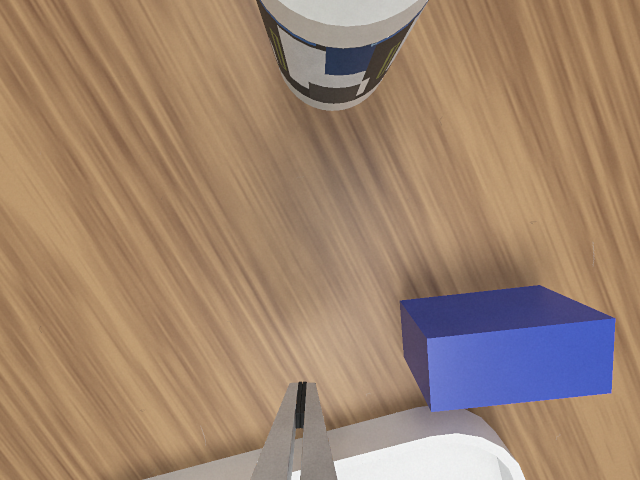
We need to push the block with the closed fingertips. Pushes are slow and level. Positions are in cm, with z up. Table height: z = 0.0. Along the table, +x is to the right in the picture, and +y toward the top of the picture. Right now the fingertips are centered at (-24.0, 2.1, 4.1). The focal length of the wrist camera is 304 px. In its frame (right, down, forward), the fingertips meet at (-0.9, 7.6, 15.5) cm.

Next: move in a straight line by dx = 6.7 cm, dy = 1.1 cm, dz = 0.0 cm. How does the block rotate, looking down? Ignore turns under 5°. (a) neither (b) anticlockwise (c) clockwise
a

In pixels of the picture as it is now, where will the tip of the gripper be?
(435, 368)

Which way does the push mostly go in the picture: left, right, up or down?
right
